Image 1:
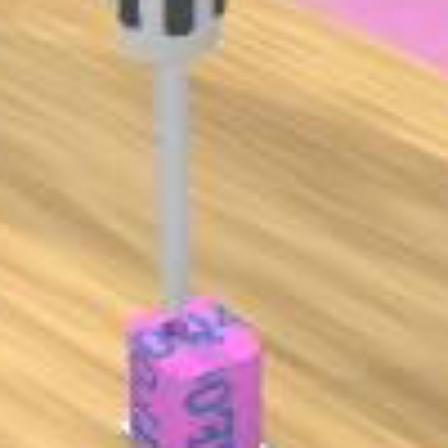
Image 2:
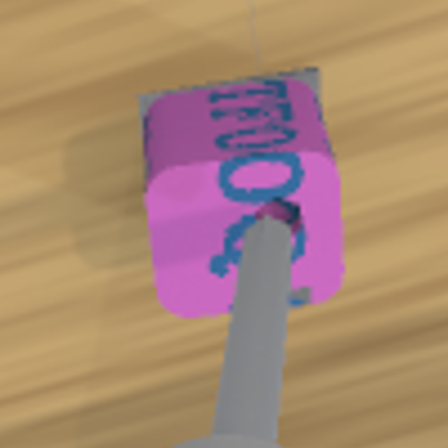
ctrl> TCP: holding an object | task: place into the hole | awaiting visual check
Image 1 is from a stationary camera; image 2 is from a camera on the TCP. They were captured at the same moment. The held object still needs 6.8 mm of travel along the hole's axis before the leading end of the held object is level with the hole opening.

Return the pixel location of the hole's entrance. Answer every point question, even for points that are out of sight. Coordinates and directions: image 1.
(175, 328)
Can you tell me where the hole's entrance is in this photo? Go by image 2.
(278, 219)
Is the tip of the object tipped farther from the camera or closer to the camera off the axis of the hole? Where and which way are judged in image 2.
farther
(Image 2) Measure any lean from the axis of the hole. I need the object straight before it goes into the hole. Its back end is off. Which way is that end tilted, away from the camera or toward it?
Toward the camera.
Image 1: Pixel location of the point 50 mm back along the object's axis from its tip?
(171, 121)
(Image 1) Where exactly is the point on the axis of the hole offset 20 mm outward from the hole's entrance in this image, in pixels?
(173, 249)
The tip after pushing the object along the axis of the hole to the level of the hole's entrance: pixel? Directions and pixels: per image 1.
(176, 333)
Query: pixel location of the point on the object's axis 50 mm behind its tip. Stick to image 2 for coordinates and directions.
(246, 418)
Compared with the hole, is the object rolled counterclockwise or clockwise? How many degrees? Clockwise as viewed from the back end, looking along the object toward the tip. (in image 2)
counterclockwise, 4°
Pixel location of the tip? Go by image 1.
(176, 307)
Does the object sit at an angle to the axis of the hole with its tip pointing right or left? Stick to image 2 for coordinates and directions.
right
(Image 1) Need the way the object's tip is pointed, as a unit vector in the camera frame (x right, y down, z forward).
[0.01, 0.74, 0.67]
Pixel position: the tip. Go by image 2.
(269, 238)
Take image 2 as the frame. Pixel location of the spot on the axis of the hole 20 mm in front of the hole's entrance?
(292, 288)
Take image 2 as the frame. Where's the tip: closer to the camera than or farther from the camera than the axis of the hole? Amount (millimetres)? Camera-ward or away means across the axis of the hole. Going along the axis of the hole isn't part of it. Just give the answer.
closer, 0.9 mm
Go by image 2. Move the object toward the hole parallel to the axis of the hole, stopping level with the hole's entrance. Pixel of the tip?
(265, 216)
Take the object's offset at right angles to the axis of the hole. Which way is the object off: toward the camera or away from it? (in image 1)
Toward the camera, 1.8 mm.
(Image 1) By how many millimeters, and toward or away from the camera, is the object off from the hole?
1.8 mm toward the camera.
